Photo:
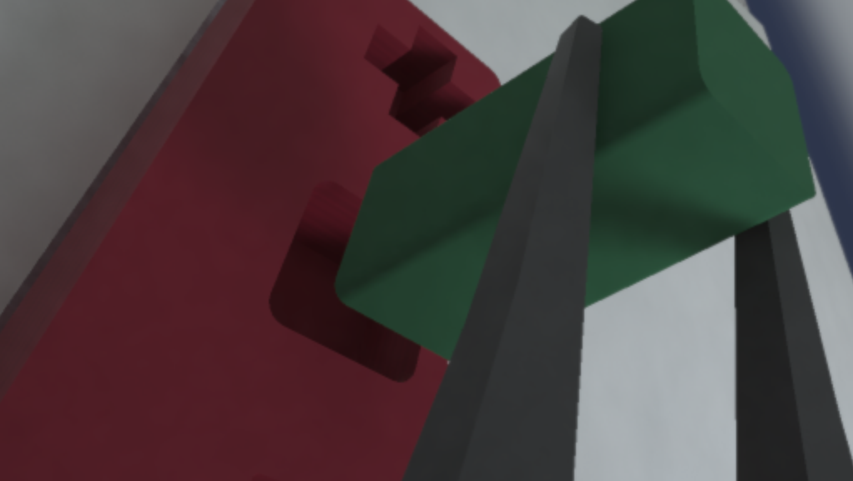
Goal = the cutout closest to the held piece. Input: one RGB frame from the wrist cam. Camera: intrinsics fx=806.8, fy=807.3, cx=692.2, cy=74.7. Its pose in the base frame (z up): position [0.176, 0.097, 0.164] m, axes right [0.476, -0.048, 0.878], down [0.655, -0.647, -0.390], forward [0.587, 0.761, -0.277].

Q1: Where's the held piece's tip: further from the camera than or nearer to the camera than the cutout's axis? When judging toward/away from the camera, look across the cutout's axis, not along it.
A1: nearer

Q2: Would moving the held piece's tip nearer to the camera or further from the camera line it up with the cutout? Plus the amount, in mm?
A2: further, 4.2 mm

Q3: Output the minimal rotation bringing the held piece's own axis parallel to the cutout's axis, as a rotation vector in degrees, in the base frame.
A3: [0, 0, 0]

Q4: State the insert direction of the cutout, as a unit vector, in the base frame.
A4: [0.13, 0.00, -0.99]

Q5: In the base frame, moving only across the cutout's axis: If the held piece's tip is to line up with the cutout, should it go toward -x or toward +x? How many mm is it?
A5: 0.0 mm

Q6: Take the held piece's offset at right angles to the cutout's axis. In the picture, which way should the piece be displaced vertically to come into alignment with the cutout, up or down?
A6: Up

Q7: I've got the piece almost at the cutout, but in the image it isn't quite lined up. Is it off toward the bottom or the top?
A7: bottom

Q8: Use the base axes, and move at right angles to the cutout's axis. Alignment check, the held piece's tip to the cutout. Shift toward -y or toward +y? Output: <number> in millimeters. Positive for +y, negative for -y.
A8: 5.3
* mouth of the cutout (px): [364, 278]
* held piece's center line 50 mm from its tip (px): [607, 158]
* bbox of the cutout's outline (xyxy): [261, 172, 443, 389]
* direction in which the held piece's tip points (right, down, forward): [-0.81, 0.47, 0.35]
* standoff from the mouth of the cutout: 20.4 mm
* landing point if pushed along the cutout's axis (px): [358, 298]
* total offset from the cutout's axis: 5.3 mm
